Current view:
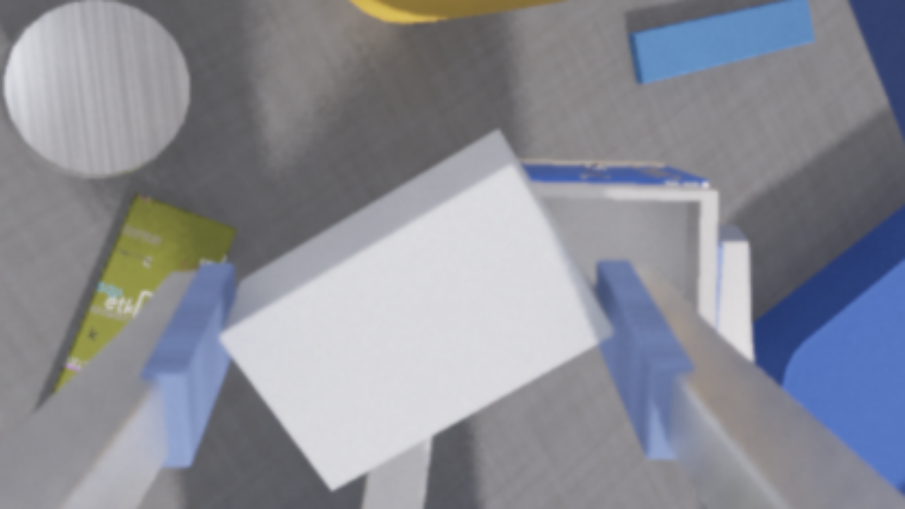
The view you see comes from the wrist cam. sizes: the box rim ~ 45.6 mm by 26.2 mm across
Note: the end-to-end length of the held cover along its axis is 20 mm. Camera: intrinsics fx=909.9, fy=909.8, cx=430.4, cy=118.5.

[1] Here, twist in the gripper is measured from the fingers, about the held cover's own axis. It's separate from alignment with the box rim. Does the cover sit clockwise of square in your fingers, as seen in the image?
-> No

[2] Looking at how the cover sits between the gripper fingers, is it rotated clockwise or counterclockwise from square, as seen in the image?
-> Counterclockwise

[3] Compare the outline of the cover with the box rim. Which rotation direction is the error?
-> Counterclockwise

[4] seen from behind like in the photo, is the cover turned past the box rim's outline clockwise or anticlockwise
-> anticlockwise

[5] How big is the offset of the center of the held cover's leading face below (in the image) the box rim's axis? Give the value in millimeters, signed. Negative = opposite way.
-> 2.0

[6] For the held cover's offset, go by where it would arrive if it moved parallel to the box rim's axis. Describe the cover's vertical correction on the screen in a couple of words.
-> Move it up

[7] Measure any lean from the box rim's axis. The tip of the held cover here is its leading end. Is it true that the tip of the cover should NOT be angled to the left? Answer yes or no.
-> yes

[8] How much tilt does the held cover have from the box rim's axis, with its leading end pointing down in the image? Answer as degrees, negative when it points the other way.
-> -14

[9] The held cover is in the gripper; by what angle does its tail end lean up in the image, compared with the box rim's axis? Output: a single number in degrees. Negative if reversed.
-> -14
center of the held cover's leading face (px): (416,278)
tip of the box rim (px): (581,264)
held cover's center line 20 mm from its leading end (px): (417,334)
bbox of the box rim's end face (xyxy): [448, 185, 717, 345]
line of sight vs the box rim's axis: 10°
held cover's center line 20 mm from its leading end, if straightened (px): (402,303)
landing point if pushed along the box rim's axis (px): (419,273)
